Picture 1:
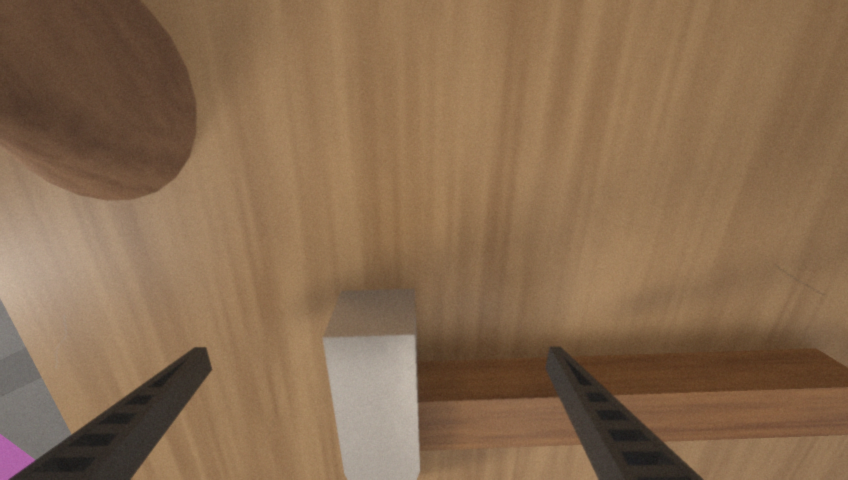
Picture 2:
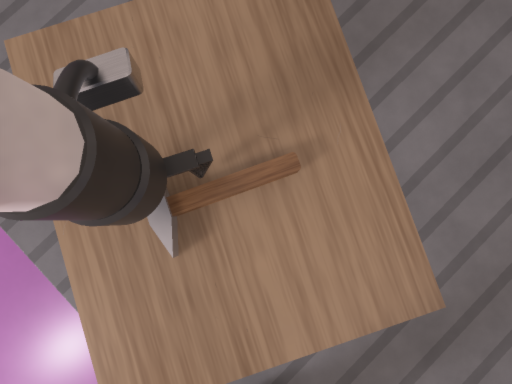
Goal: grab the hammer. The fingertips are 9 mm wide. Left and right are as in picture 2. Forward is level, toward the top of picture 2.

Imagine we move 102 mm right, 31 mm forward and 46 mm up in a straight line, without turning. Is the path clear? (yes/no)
yes
